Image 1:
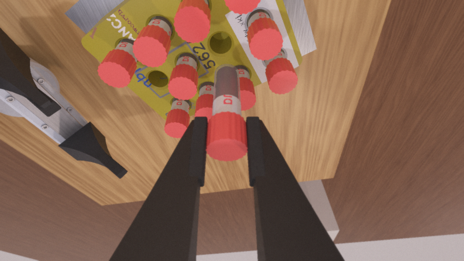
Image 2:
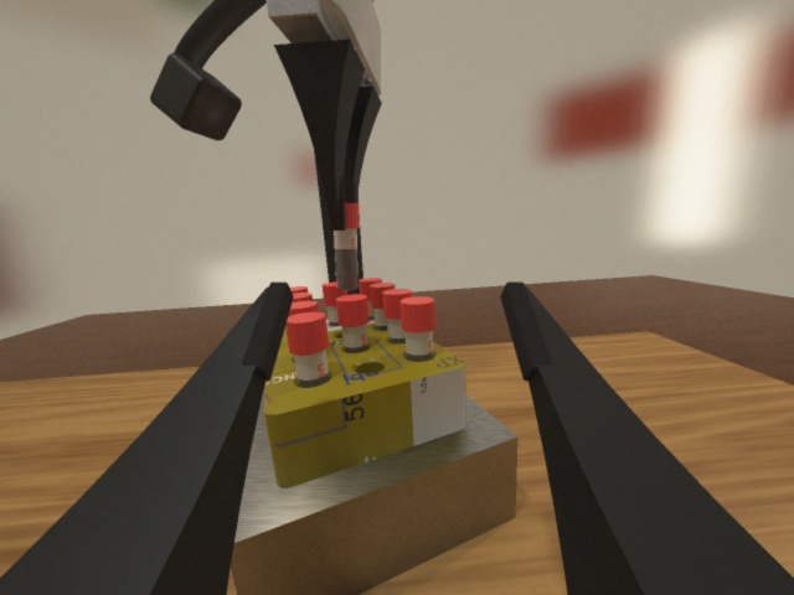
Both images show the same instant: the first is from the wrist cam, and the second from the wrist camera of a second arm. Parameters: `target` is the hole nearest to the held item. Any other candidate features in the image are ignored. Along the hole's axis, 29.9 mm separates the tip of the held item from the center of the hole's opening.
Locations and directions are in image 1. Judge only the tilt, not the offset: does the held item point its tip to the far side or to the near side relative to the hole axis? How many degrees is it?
4.0° to the near side
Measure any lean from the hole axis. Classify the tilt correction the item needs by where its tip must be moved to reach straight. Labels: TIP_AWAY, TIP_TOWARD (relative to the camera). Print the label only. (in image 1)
TIP_AWAY
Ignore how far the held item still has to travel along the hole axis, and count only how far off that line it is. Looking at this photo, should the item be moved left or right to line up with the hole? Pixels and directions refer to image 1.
It should be moved left.
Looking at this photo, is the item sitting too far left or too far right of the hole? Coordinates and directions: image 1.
It's sitting too far right.
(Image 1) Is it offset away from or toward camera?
Away
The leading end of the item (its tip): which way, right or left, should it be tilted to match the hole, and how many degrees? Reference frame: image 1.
Left, 1.6°
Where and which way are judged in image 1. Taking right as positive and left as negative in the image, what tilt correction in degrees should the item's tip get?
-1.6°
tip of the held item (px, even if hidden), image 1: [226, 73]
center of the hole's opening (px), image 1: [220, 44]
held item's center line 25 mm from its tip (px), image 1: [226, 104]
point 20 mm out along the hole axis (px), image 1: [221, 60]
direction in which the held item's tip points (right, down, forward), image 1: [0.00, -0.78, 0.63]
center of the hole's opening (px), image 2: [346, 333]
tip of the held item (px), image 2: [347, 288]
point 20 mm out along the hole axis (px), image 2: [343, 304]
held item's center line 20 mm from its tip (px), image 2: [346, 257]
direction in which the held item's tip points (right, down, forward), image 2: [-0.01, 0.97, 0.25]
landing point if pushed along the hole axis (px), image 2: [351, 331]
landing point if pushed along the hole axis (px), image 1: [225, 48]
